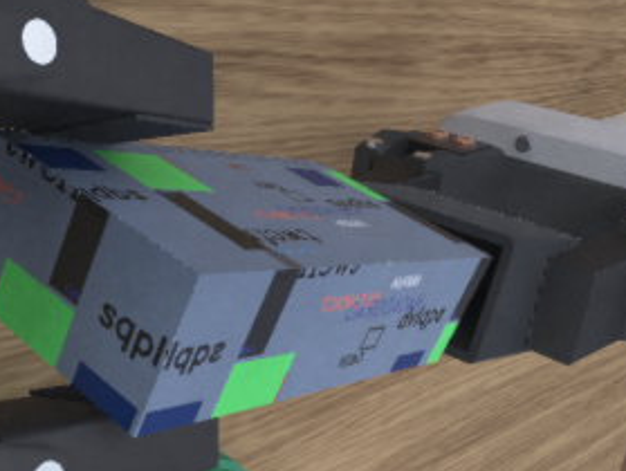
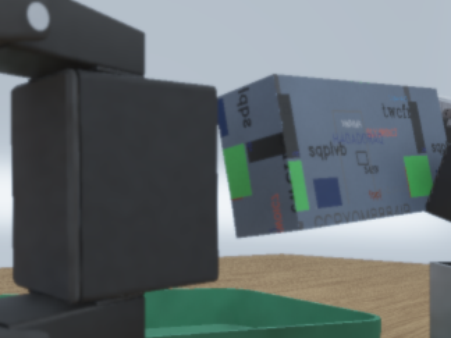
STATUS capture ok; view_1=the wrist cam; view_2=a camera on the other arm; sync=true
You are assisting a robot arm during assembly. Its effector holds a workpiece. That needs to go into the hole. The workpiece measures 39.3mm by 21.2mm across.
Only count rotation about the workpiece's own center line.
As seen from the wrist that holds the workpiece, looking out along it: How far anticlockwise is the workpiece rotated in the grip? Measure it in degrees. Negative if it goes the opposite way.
-29

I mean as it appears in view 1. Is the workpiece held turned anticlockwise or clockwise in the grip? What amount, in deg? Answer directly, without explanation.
29 degrees clockwise

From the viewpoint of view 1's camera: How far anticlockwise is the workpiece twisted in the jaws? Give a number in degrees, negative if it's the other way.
-29

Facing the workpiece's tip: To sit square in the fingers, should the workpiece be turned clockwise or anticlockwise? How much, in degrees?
29 degrees clockwise
